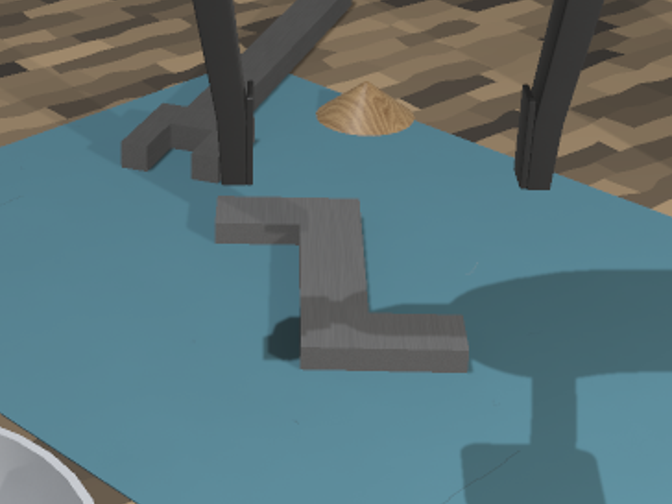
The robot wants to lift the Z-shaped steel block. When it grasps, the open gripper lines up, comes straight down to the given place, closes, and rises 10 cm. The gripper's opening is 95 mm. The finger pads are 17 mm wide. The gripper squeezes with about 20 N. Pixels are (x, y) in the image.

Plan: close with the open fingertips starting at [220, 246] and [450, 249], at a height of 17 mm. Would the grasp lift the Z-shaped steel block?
No.
